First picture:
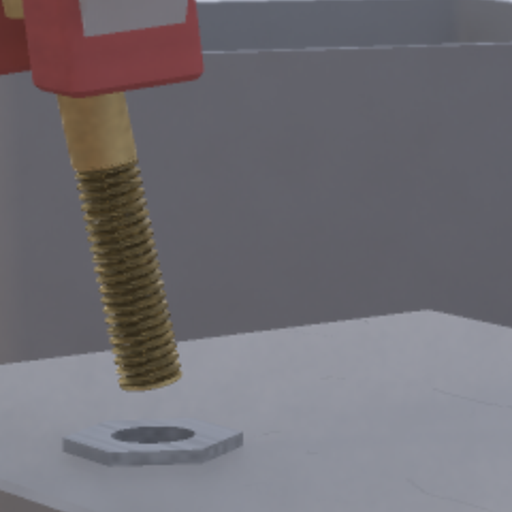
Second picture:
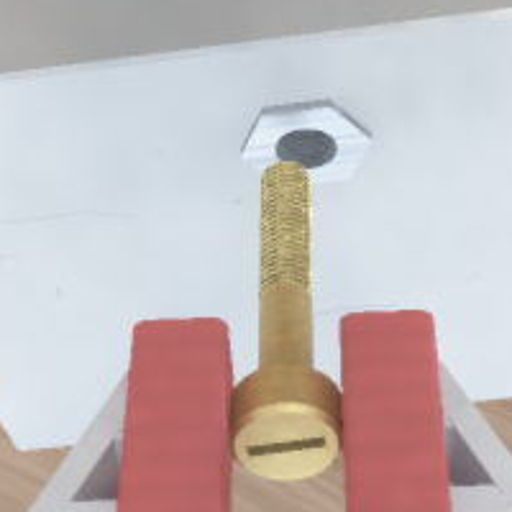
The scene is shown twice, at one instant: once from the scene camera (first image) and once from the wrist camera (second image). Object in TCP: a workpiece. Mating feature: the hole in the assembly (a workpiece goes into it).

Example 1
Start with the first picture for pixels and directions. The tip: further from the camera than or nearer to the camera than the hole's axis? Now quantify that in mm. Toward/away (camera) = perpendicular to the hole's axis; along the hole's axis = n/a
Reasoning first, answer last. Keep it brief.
The first picture: tip at (151, 382), hole at (153, 434)
The second picture: tip at (285, 178), hole at (306, 149)
Let g be the gap along the axis, d the offset away from the first picture's camera, and s the offset to the right in the first picture
s ≈ 0.0 mm
In the first picture it looks 4.0 mm out along the axis: 0.98 g + 0.21 d = 4.0
In the second picture it looks -2.1 mm across the axis (right is positive): 0.92 d - 0.38 s = -2.1
Solving: g = 4.6 mm, d = -2.3 mm
So: 2.3 mm nearer
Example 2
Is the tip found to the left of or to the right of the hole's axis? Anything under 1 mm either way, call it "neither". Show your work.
Tip at (151, 382), hole at (153, 434)
Gap along the axis ≈ 4.6 mm
Pushed straight in, it lands at (153, 440)
Its miss has a component of 0.4 px to the left
Scale that way ≈ 13.31 px/mm
Offset = 0.4 / 13.31 = 0.0 mm
So: neither
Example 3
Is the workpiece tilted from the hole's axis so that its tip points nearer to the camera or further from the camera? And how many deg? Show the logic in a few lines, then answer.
If it were straight, the workpiece would be seen about 79° from end-on
It's seen about 75° from end-on
Its back end leans 79 - 75 = 4° nearer to the camera, so its tip points further from the camera
So: 4° further
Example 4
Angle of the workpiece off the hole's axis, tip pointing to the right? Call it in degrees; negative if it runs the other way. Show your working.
Tip at (151, 382)
20 mm back along its center line: (97, 126)
If it were straight, that would be at (144, 119)
The difference has a component of 47.3 px to the left
At about 13.75 px/mm, that's 47.3 / 13.75 = 3.4 mm
Its back end leans asin(3.4 / 20) = 10° that way, so its tip points to the right
So: 10
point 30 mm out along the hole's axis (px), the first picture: (142, 43)
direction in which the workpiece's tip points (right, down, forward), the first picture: [0.14, 0.94, 0.30]
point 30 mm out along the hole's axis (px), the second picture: (311, 407)
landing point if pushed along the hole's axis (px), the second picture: (284, 143)
